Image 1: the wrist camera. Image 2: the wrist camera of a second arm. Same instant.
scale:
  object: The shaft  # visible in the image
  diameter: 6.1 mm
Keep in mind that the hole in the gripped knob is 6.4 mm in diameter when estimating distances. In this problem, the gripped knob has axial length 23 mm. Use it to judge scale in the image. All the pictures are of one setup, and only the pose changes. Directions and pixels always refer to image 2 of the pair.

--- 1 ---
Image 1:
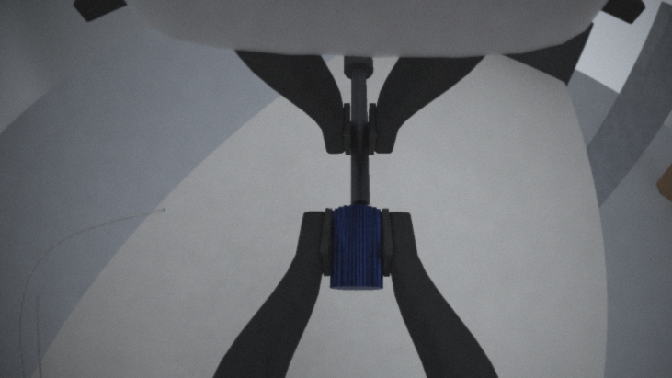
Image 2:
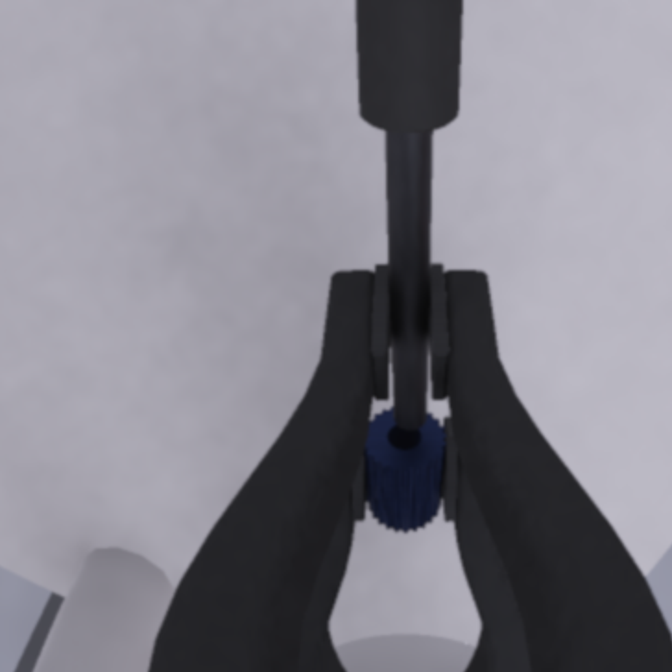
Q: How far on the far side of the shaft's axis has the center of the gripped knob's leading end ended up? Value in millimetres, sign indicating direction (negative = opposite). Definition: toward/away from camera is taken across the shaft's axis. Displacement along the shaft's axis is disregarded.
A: -1.7
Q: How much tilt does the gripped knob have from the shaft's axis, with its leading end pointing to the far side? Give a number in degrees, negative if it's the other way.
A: 0.7
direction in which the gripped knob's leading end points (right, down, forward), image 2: [0.03, -0.81, -0.58]
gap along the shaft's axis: 2.6 mm

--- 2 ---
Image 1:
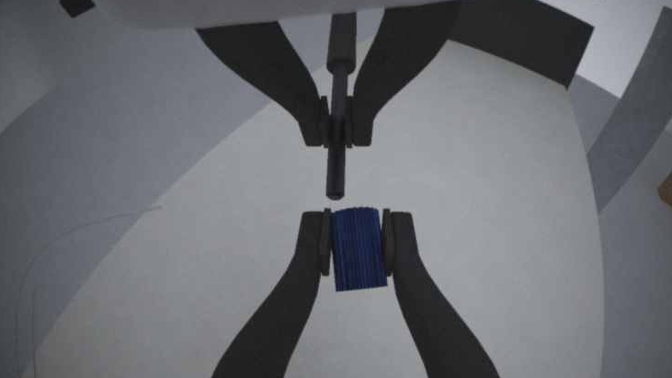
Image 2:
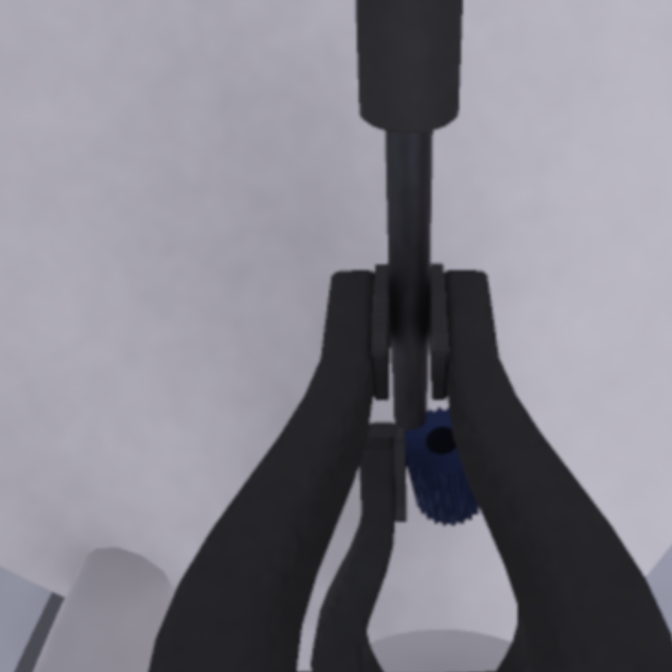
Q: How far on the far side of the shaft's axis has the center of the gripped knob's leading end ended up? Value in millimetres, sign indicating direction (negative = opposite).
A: -0.4
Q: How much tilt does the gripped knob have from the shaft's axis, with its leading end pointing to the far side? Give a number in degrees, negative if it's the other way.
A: -4.9
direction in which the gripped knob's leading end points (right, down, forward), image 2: [-0.10, -0.75, -0.65]
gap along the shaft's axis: 5.4 mm

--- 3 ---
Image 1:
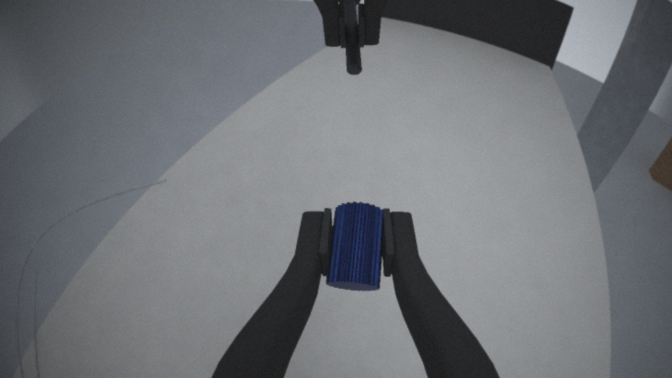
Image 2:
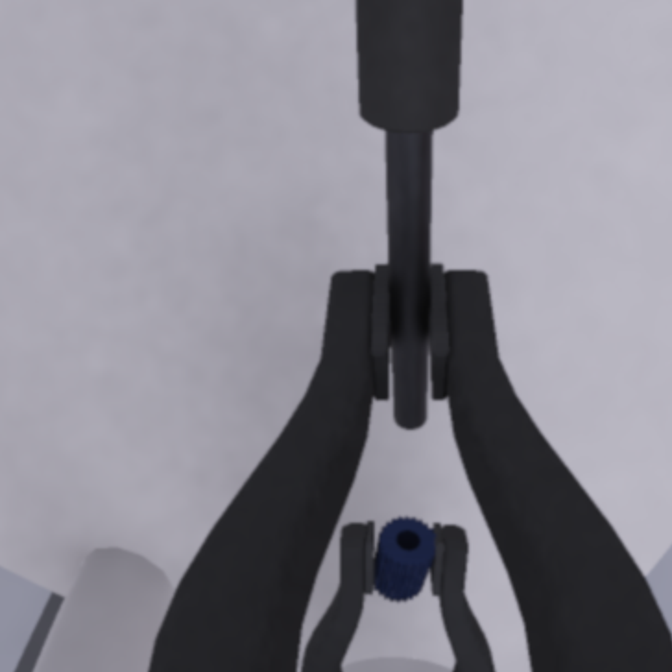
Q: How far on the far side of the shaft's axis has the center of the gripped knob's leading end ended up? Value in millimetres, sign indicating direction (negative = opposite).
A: 4.4
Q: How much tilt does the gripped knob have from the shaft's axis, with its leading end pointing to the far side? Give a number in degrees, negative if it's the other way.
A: 3.3
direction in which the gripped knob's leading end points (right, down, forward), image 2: [0.16, -0.83, -0.54]
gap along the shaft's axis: 56.0 mm

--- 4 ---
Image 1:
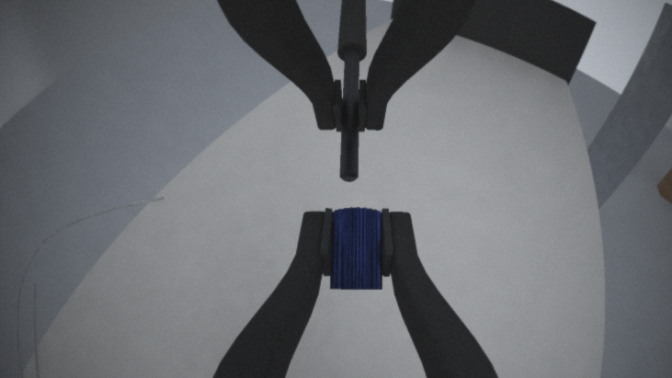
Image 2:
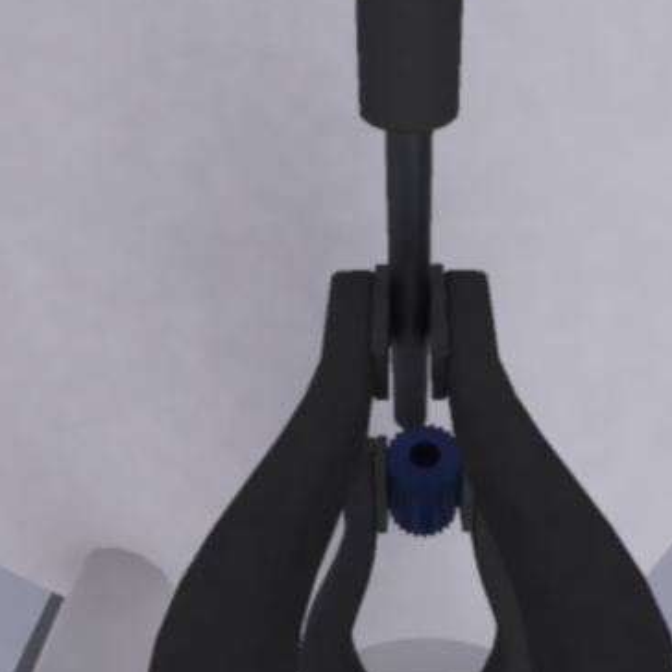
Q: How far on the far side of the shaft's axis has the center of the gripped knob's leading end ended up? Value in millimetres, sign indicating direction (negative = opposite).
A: 0.4
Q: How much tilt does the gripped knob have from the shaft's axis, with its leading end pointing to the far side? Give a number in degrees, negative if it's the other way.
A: -3.3
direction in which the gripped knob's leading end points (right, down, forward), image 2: [0.02, -0.77, -0.64]
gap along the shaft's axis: 11.3 mm
